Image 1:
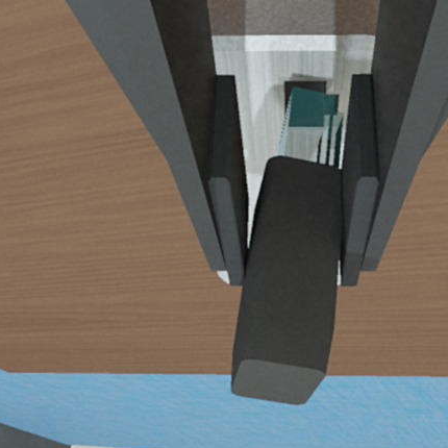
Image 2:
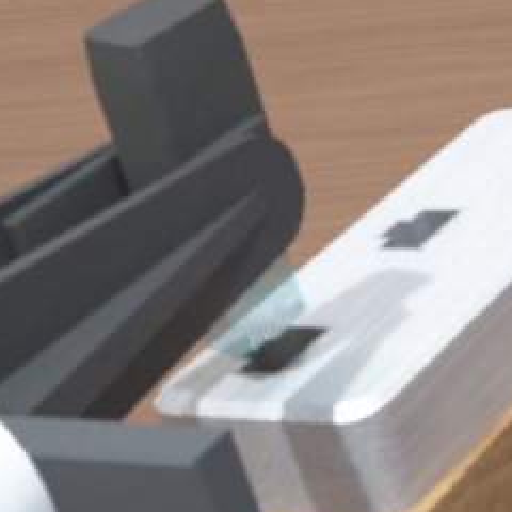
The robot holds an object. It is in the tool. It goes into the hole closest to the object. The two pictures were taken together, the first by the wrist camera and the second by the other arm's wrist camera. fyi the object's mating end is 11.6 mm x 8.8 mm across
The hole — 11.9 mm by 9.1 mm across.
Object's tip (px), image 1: (306,115)
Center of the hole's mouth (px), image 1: (304,104)
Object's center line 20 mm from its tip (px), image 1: (294,218)
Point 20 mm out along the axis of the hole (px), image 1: (305,207)
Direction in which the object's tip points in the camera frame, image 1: [0.11, -0.87, 0.48]
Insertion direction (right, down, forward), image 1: [0.01, -0.91, 0.42]
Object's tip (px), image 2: (257,331)
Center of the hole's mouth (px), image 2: (284,350)
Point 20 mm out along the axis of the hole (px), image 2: (235,213)
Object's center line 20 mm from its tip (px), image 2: (213,197)
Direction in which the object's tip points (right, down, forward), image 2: [0.17, 0.85, 0.51]
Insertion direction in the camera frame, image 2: [0.22, 0.88, 0.41]
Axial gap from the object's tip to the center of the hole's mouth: 4.6 mm
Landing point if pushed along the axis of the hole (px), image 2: (269,362)
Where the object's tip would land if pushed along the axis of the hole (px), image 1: (306,92)

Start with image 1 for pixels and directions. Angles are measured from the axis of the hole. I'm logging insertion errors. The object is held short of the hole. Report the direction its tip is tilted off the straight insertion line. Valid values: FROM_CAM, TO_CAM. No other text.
FROM_CAM

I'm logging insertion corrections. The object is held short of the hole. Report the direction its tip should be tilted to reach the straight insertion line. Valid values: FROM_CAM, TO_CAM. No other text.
TO_CAM

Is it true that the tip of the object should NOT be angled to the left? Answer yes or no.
no

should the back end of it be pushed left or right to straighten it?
right

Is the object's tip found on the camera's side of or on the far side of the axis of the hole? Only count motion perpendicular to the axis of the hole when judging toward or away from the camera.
Camera's side

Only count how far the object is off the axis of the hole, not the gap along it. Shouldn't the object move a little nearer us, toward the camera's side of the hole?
No

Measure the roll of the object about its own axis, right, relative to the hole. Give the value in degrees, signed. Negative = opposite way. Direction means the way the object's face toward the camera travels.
11

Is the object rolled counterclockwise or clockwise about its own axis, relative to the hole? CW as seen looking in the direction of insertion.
Clockwise

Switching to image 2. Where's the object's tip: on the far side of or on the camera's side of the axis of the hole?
Camera's side
